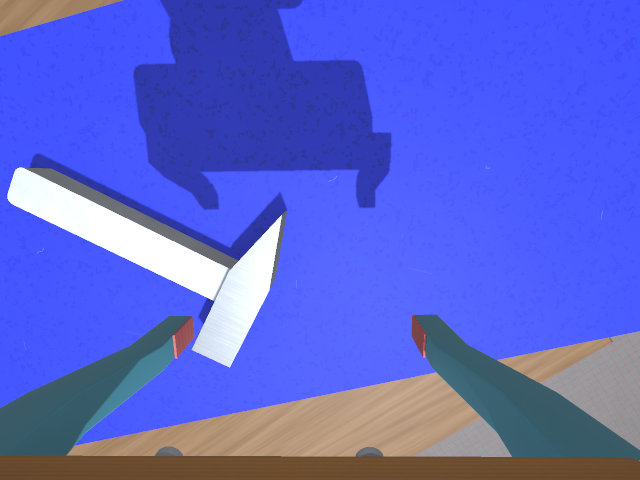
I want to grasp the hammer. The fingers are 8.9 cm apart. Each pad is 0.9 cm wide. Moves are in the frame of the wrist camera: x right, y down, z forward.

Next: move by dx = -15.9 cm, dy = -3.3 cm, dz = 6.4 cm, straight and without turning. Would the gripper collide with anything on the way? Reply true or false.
false
